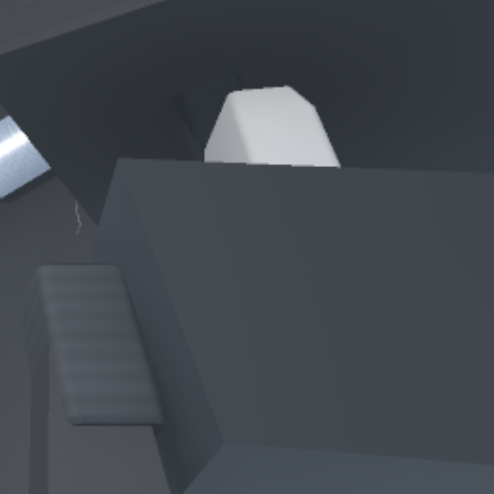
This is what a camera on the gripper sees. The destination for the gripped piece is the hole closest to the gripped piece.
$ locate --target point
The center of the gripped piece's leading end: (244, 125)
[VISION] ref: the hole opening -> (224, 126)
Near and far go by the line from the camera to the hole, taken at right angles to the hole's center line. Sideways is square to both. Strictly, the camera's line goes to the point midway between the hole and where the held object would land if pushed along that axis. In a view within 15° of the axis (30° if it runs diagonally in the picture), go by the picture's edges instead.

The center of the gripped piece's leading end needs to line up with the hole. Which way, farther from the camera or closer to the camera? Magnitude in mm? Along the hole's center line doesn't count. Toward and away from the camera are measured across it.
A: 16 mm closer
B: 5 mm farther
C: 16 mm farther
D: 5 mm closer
B

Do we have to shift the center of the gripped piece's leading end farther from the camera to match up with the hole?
Yes

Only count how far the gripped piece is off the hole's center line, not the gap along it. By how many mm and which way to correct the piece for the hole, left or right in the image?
3 mm left

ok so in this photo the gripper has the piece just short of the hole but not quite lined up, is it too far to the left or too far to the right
too far to the right

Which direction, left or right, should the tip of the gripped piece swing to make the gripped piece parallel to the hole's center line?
Left

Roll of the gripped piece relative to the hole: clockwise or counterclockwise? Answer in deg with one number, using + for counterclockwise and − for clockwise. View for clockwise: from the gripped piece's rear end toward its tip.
-26

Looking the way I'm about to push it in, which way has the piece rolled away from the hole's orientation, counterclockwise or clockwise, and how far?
Clockwise, 26°.

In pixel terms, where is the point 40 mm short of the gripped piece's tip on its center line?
(369, 481)

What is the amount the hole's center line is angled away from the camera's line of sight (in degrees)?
61 degrees

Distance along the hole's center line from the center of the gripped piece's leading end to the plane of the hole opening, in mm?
3 mm

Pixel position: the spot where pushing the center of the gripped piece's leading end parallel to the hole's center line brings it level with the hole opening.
(235, 105)
